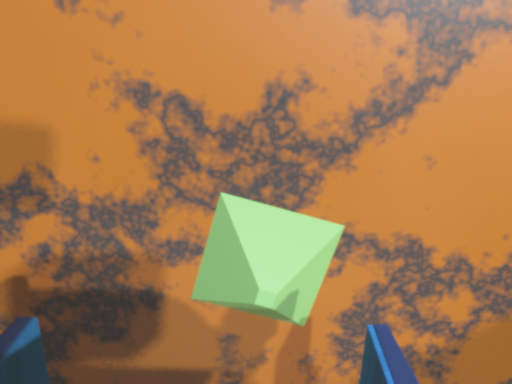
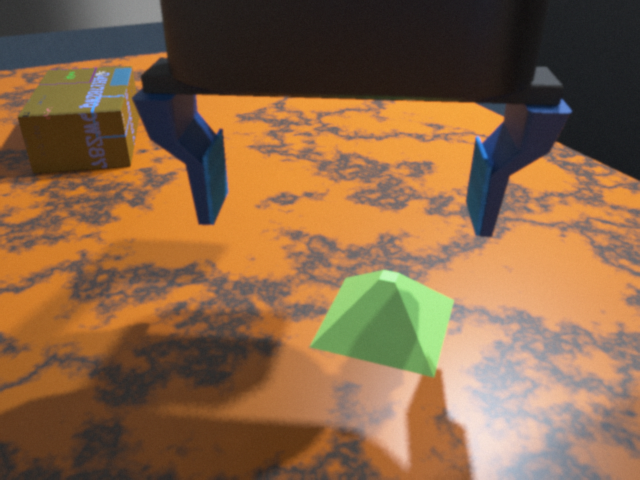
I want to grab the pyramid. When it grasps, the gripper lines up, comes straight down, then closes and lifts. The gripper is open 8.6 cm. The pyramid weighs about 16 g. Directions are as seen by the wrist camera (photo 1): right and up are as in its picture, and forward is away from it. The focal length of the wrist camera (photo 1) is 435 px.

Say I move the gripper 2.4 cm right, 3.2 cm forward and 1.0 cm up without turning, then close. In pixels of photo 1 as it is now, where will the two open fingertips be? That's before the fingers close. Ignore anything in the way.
(159, 288) and (408, 294)

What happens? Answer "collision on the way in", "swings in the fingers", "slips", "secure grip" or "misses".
slips
